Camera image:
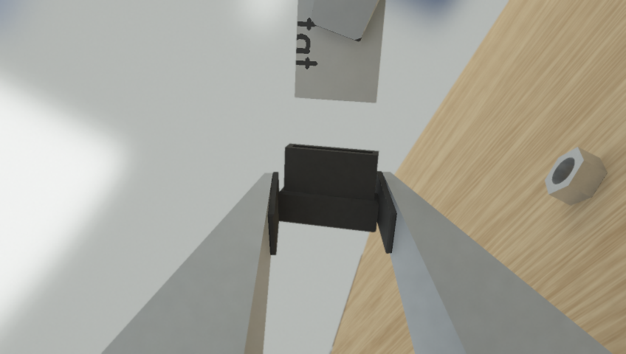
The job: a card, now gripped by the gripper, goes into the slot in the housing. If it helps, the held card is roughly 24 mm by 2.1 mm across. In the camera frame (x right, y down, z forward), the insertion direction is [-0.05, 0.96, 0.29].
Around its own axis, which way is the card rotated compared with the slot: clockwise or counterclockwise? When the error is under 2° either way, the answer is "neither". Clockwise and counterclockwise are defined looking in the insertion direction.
neither
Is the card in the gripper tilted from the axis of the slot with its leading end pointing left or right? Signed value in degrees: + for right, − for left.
0
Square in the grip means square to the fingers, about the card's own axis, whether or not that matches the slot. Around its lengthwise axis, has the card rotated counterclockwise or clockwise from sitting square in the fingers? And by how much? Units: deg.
0°
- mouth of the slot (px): (332, 149)
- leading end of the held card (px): (335, 99)
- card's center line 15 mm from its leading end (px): (338, 46)
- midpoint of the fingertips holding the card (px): (336, 33)
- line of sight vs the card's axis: 84°
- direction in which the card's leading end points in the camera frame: [-0.05, 0.96, 0.29]
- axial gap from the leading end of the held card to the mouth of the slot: 14.8 mm
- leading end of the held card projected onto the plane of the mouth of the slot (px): (332, 149)
